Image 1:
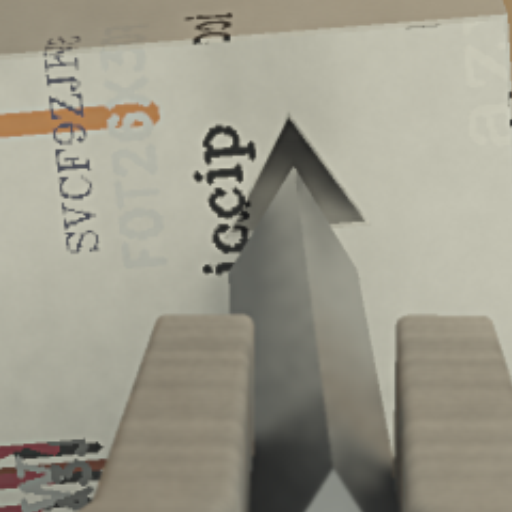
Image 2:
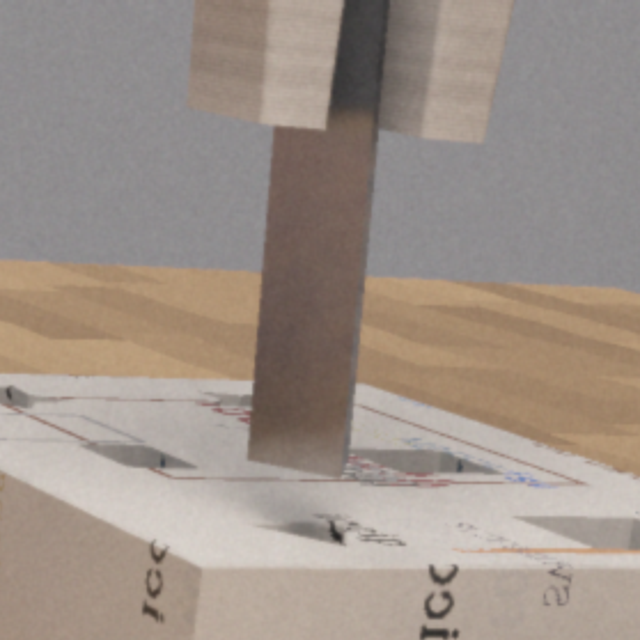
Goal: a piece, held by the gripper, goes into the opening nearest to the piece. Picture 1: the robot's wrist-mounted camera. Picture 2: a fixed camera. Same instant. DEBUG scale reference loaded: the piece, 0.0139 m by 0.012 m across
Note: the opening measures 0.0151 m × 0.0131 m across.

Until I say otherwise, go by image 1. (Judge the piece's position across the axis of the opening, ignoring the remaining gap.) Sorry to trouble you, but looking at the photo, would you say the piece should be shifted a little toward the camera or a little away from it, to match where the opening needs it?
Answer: toward
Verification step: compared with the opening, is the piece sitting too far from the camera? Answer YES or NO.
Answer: YES
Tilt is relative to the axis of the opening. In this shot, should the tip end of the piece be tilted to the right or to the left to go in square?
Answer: It should be tilted to the right.
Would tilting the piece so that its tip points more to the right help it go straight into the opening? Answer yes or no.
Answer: yes
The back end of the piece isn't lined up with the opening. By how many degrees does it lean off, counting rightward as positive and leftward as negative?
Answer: +3°
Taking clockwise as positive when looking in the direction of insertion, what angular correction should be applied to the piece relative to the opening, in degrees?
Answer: -5°
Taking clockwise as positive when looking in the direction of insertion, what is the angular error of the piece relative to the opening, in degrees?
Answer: 5°
